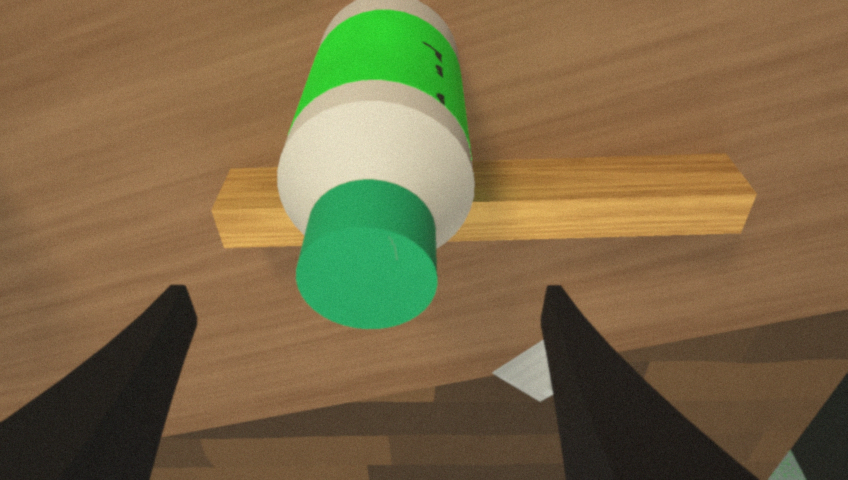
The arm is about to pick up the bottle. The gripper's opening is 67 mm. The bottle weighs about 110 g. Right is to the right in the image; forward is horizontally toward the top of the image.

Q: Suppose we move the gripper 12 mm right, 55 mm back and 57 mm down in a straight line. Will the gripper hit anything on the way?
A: No
